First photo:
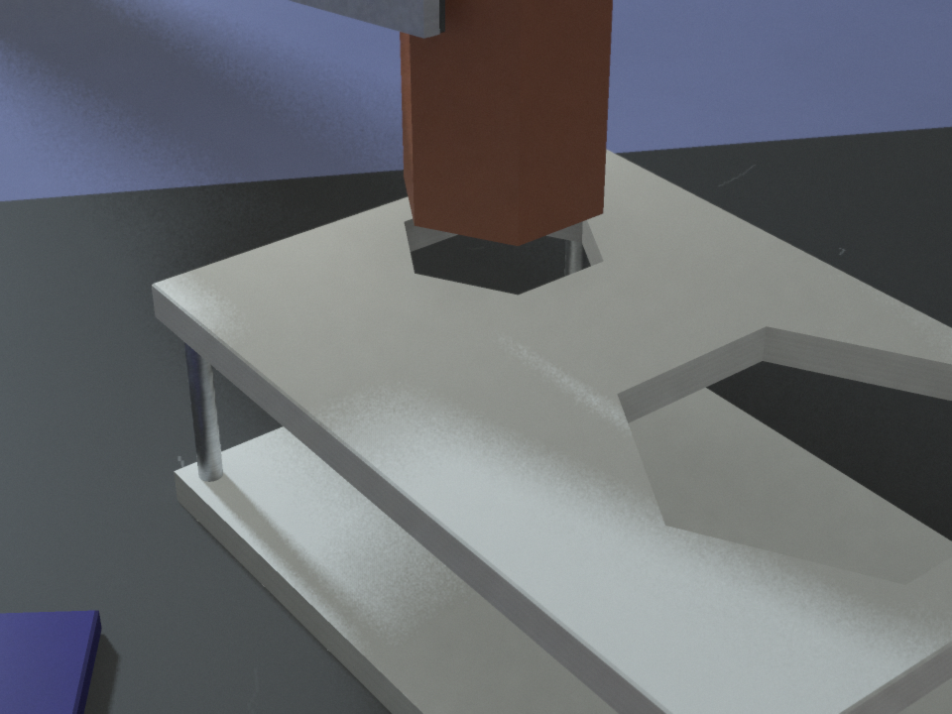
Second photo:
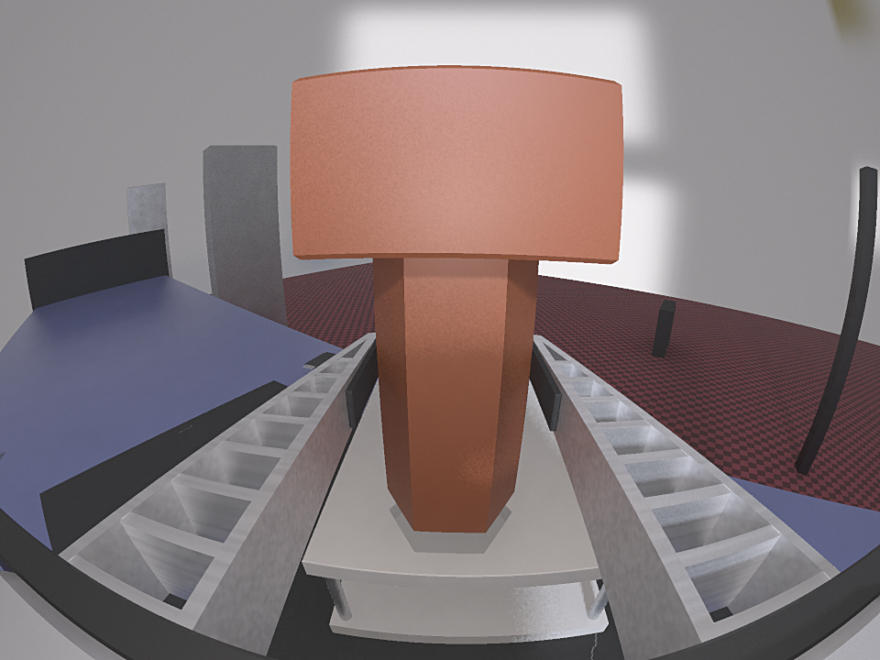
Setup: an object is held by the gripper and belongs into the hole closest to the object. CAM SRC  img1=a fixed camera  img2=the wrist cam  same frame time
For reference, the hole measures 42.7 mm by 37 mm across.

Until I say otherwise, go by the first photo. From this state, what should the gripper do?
It's lined up and straight, so slide it straight in.
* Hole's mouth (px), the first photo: (501, 241)
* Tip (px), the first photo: (501, 194)
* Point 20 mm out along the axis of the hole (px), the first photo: (502, 149)
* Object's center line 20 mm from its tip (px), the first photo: (502, 99)
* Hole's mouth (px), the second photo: (450, 512)
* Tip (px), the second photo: (451, 491)
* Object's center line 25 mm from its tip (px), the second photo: (452, 429)
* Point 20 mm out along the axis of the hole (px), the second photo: (451, 468)
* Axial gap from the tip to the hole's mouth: 10.2 mm
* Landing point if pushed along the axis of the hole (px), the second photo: (450, 512)
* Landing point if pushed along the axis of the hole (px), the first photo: (500, 240)
